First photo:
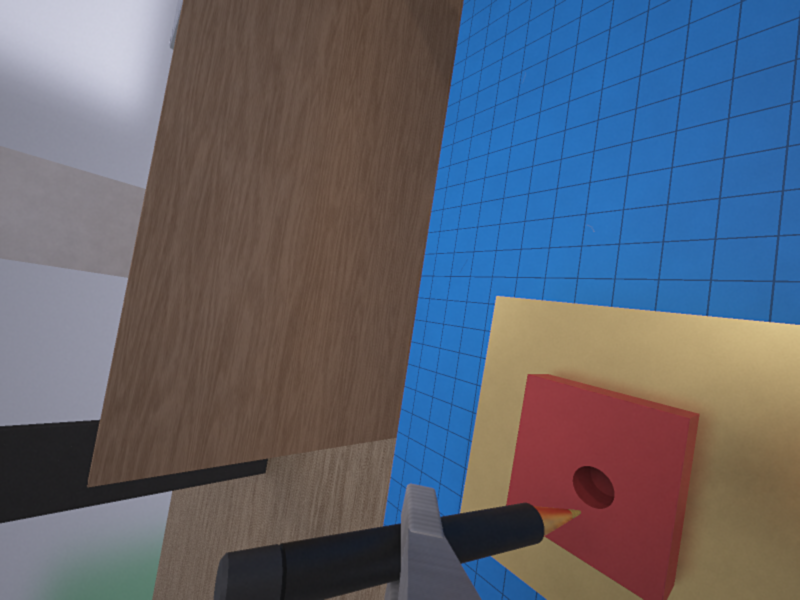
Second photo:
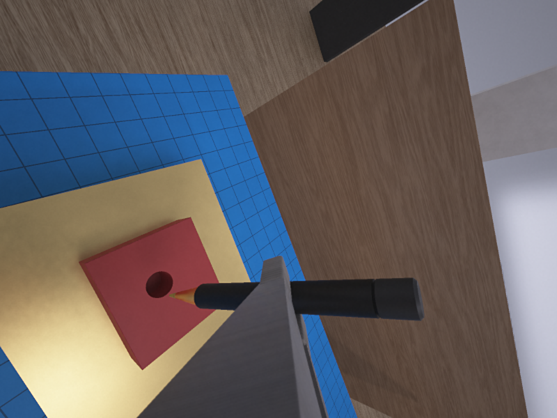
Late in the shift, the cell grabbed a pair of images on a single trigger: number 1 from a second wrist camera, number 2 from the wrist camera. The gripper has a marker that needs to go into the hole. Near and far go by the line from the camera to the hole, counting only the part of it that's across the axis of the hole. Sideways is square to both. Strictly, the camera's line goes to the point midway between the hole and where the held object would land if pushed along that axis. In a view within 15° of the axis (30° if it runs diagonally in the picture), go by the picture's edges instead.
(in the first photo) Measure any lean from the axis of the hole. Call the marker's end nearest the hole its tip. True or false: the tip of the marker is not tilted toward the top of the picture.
True
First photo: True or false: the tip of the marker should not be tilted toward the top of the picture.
False
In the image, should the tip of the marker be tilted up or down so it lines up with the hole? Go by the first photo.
up
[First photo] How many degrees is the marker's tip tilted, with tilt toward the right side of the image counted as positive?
12°
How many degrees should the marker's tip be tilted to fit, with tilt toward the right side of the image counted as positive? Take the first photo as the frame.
-12°
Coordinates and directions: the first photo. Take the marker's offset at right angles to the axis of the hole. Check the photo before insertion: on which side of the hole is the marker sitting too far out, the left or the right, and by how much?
The right, 6 mm
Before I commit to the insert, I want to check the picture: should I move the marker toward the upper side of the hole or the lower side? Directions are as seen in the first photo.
Move it toward the upper side in the picture.
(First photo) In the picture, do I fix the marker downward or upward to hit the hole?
Fix it upward in the picture.
